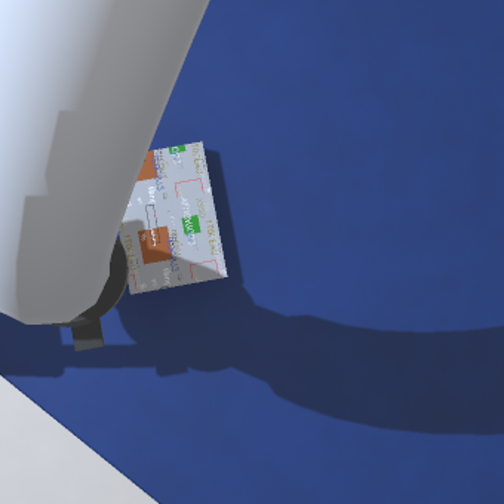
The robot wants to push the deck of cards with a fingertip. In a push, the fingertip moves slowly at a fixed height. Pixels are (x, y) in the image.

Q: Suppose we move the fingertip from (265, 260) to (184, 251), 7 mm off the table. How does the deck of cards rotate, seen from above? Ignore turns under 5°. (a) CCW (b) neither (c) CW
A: c

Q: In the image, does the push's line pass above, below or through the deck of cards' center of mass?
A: Below it

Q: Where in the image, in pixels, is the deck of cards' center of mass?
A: (166, 219)
